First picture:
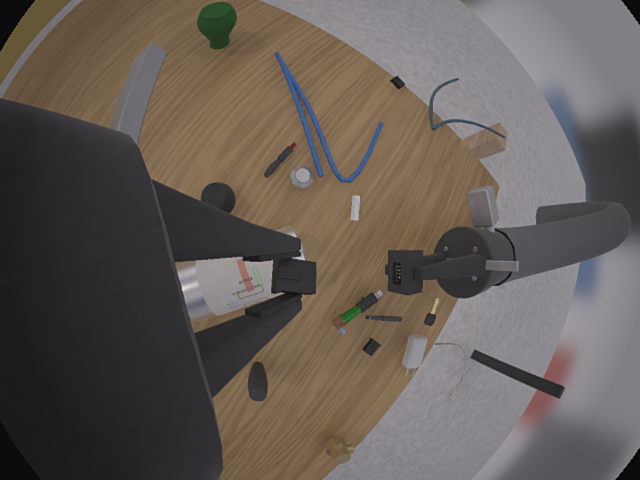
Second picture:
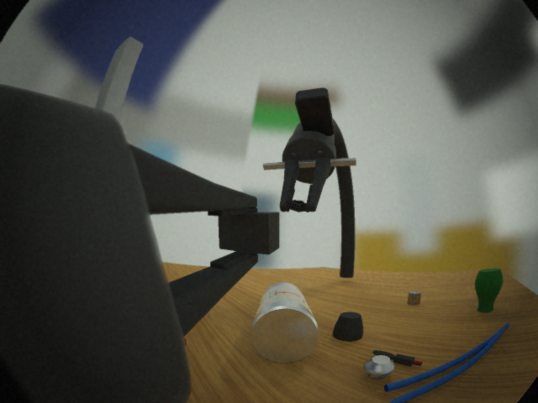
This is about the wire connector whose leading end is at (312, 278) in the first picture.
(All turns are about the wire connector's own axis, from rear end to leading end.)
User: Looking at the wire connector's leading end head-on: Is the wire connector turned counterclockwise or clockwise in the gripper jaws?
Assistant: Clockwise
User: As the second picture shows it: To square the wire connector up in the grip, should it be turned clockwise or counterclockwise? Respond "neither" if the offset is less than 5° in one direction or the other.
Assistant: Counterclockwise
